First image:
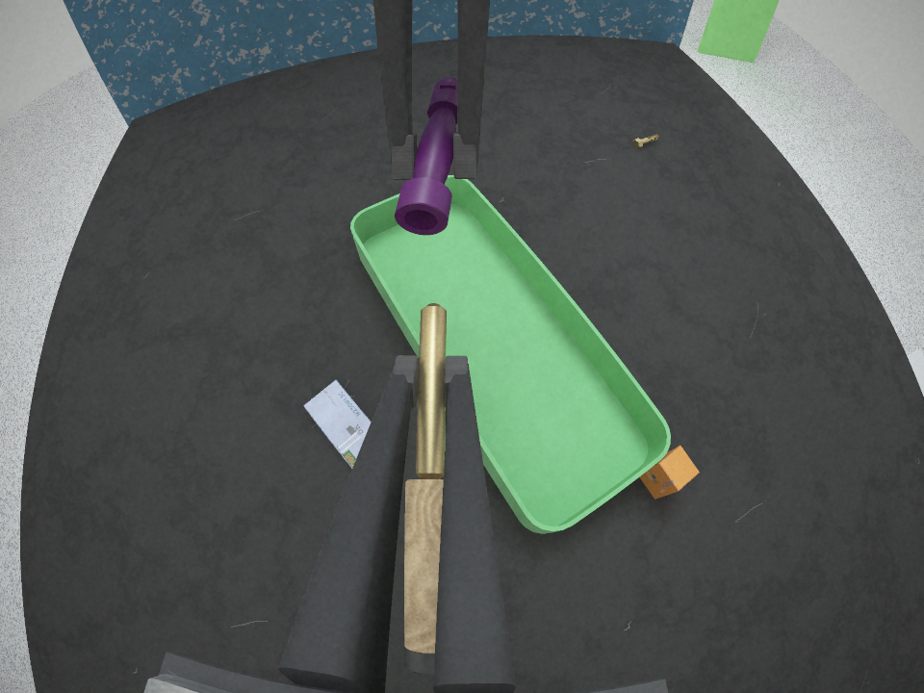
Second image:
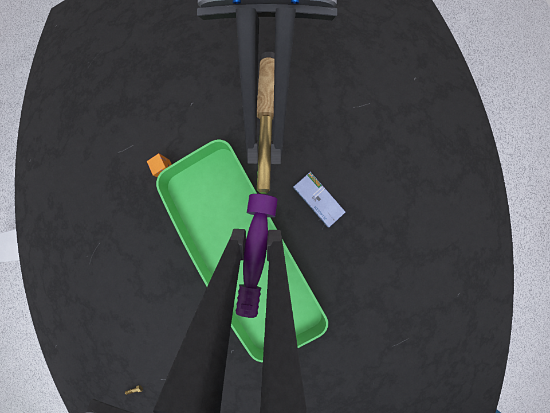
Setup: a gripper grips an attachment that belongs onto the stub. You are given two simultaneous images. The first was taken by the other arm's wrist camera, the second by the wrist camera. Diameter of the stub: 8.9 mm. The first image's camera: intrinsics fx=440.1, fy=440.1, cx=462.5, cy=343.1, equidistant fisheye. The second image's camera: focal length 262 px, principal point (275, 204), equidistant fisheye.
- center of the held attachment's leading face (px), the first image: (420, 220)
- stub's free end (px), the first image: (433, 306)
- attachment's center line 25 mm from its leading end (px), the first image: (434, 159)
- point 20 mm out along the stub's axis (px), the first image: (435, 257)
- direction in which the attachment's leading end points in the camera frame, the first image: [-0.12, 0.93, -0.36]
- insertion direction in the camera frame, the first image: [0.00, 0.93, -0.37]
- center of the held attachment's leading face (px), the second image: (263, 197)
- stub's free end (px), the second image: (263, 192)
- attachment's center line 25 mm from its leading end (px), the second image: (256, 243)
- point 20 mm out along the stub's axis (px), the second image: (262, 222)
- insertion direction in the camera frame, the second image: [0.02, -0.99, 0.17]
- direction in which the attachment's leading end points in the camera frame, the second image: [0.14, -0.98, 0.17]
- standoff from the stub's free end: 9.9 mm
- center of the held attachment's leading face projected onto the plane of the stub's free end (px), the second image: (264, 179)
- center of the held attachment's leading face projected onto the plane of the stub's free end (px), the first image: (419, 248)

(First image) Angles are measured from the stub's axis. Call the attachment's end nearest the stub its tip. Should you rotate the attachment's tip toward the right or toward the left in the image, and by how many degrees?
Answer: Toward the right, 7°

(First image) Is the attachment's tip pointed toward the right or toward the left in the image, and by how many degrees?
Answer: Toward the left, 7°

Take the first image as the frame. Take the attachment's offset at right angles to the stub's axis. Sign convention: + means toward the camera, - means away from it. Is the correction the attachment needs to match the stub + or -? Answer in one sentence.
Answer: The correction is -.

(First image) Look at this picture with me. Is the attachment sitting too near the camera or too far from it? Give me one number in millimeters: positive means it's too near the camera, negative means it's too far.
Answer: +35.3 mm
